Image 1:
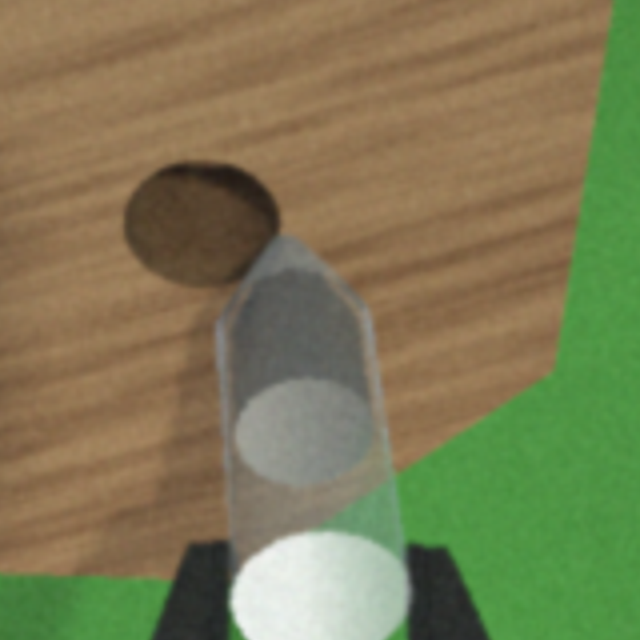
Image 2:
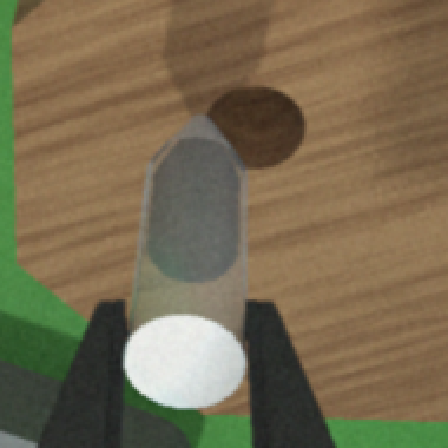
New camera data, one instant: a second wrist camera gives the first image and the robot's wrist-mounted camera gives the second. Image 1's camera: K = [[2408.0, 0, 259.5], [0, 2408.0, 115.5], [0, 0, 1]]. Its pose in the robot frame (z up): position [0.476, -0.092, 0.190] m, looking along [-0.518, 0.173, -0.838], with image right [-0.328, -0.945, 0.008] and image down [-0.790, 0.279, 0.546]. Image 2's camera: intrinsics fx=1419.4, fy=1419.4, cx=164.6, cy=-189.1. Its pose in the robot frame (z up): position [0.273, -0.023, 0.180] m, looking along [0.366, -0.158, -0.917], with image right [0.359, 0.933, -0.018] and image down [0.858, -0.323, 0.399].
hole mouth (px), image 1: [202, 224]
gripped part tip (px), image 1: [285, 249]
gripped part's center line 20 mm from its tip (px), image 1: [303, 416]
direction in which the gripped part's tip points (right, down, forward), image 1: [-0.05, -0.55, 0.84]
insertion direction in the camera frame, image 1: [-0.01, -0.55, 0.84]
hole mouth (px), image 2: [254, 128]
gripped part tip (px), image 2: [200, 124]
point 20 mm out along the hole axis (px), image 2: [261, 239]
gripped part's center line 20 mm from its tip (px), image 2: [193, 235]
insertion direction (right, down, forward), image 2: [0.02, -0.40, 0.92]
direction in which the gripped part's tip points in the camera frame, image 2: [0.06, -0.40, 0.92]
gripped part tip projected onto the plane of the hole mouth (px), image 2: [200, 118]
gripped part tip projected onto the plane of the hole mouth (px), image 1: [285, 240]
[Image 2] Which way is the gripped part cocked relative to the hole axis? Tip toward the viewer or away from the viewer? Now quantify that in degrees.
0°
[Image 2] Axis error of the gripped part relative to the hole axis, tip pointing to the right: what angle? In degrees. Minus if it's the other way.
+3
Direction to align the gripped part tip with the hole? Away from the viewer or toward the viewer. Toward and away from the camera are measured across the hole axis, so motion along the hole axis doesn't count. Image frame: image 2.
away
